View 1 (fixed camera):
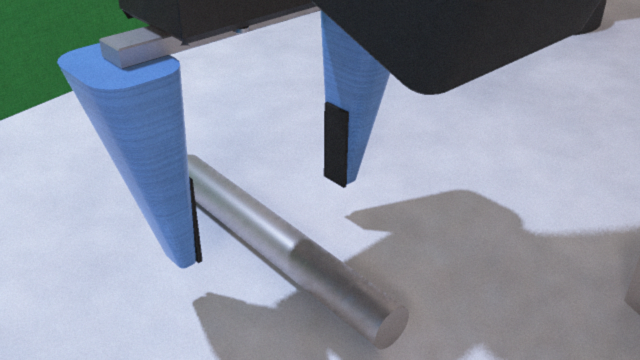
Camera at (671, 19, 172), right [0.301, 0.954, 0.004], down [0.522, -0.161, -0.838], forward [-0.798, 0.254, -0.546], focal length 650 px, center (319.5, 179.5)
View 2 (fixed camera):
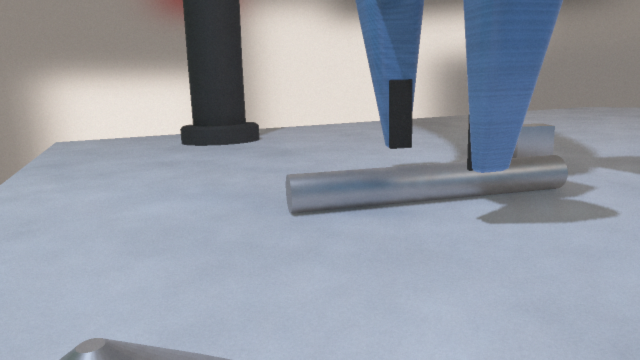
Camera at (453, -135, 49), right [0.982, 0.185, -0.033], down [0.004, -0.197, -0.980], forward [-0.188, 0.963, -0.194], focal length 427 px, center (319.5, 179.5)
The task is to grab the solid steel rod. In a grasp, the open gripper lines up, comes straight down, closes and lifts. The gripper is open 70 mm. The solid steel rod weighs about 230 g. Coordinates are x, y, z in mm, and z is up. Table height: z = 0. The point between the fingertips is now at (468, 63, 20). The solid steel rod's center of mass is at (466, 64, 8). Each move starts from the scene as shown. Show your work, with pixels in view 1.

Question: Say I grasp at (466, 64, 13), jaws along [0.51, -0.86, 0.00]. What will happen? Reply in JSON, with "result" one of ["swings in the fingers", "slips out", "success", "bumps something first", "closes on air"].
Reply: Open fingertips: (204, 270) and (329, 191)
Their height above the table: 13 mm
Way in: clear.
The fingers overlap it by 4 mm from their tips.
They meet a corner or a slope.
That's too steep for friction to hold.
Answer: {"result": "slips out"}

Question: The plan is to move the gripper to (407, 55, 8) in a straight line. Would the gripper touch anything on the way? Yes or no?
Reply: Path of the gripper's tip: (268, 215) to (222, 167)
Height above the table: 20 mm to 8 mm
Nothing is in the way.
Answer: No

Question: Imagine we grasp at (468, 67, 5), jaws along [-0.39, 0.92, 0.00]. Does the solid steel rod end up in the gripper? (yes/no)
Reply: Open fingertips: (207, 281) and (344, 211)
Their height above the table: 5 mm
Way in: clear.
The fingers overlap it by 12 mm from their tips.
Width at the pads: 16 mm
Once gripped, the pads press on it head-on.
Weight: about 230 g
Center of mass: (273, 237), 3 mm horizontally from the middle of where it's gripped
The pads can hold that.
Answer: yes
